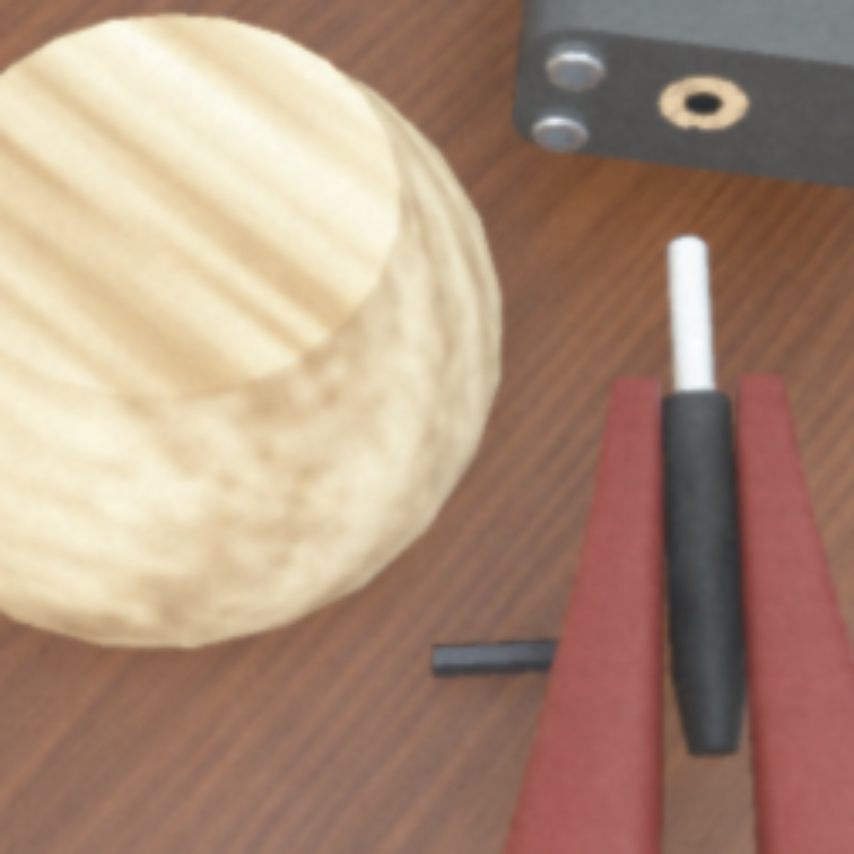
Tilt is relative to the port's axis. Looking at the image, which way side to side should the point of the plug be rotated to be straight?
Right
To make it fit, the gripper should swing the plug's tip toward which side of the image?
Right
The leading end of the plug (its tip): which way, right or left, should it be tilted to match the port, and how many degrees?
Right, 3°
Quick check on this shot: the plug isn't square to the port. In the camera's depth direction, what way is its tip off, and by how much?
Toward the camera, 3°
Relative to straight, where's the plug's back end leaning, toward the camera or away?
It's leaning away from the camera.
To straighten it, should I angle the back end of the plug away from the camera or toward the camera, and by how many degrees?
Toward the camera, 3 degrees
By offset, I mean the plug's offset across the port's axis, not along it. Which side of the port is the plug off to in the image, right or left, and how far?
Left, 1.6 mm
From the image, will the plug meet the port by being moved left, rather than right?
No
